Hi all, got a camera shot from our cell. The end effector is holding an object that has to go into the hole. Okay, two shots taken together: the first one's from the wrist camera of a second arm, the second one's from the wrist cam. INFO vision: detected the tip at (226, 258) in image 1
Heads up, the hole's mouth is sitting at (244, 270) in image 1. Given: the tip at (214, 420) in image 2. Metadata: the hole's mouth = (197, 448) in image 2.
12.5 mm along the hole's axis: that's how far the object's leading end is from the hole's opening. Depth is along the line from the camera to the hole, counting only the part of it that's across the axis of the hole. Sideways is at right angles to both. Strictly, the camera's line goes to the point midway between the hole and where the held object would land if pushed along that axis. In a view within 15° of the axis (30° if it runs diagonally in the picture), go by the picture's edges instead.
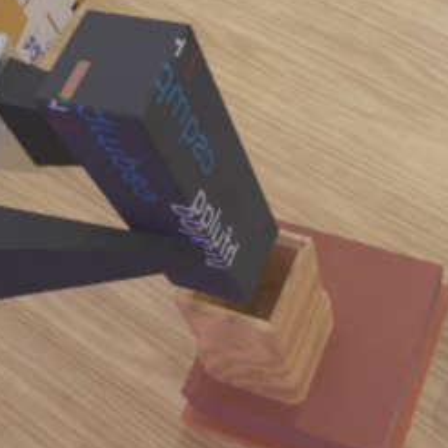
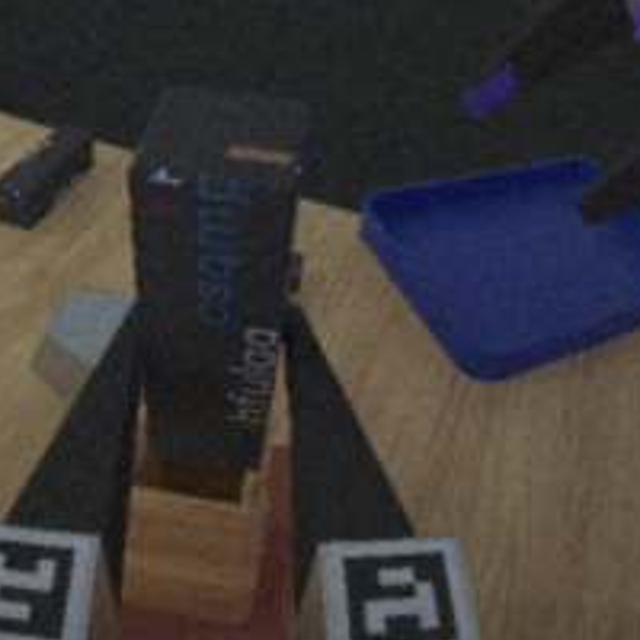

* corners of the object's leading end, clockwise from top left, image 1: (206, 217), (277, 233), (248, 303), (175, 284)
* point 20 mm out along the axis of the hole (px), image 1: (230, 233)
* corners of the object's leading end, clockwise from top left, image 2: (175, 373), (271, 389), (256, 471), (152, 453)
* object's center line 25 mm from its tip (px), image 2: (217, 346)
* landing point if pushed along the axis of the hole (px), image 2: (212, 455)
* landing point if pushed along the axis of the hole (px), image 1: (235, 280)

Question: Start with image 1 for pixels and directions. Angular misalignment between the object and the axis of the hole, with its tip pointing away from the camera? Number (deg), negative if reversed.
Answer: -3.1

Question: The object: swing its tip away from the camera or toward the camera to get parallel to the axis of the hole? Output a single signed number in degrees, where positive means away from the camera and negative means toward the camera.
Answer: 3.1

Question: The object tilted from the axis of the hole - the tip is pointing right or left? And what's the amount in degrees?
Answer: right, 5.0°

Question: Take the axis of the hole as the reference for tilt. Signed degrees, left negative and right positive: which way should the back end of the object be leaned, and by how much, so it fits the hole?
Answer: +5.0°

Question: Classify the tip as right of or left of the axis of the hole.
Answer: left

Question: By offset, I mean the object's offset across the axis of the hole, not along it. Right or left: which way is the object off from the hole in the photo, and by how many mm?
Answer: Left, 3.3 mm

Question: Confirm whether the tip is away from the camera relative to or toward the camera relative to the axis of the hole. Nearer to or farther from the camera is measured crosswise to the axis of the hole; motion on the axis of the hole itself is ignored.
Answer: toward

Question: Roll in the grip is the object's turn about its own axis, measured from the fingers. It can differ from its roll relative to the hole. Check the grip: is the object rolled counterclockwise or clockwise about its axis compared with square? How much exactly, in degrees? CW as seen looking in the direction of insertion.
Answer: clockwise, 9.3°
